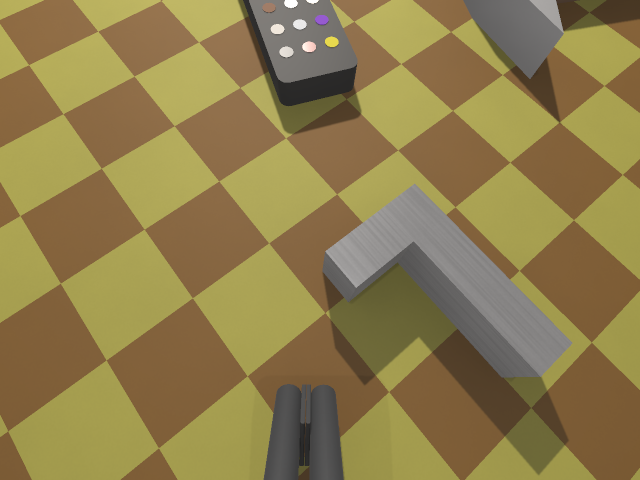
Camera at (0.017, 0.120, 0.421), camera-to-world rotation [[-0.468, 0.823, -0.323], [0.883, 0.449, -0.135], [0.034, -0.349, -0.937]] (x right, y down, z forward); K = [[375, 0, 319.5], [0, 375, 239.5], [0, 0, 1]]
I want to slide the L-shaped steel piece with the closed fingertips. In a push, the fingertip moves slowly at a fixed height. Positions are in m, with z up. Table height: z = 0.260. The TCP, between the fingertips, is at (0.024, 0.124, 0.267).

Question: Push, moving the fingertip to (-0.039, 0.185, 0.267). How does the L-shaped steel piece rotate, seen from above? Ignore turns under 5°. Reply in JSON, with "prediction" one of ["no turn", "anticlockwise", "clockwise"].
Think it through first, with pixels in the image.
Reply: The push goes from (305, 403) to (512, 329).
In the image, it goes mostly right.
The center of mass is at (433, 274). Projected to the push's height, it's at (428, 278).
The push's line passes below the center of mass.
Pushing right, below the center of mass, turns it counterclockwise.
Answer: {"prediction": "anticlockwise"}
